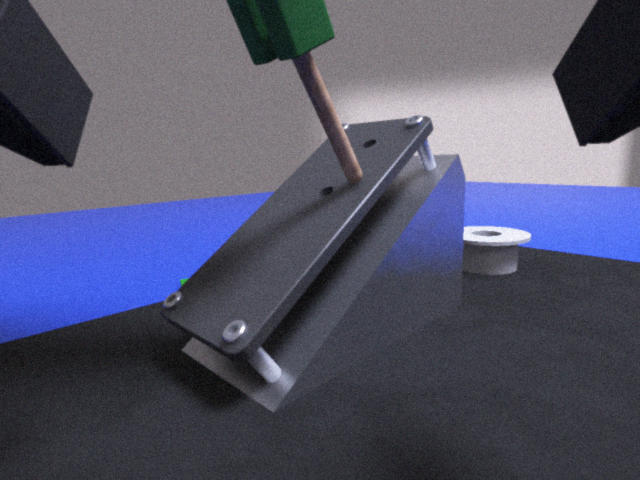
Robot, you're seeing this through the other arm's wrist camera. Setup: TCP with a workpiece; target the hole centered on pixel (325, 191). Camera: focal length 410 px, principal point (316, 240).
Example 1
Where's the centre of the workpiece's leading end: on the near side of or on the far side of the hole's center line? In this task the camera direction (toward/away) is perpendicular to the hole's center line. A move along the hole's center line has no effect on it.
Near side

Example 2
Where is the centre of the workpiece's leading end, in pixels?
(357, 181)

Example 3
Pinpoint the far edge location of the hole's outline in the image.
(324, 188)

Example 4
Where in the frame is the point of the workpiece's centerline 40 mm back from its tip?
(306, 67)

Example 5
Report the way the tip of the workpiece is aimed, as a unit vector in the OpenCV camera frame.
[0.41, 0.71, 0.57]

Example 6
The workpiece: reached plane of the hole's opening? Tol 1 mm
Yes

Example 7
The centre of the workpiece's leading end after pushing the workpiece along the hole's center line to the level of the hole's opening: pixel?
(357, 181)

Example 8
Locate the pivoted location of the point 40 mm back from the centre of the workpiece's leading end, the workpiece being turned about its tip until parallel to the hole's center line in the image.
(303, 68)
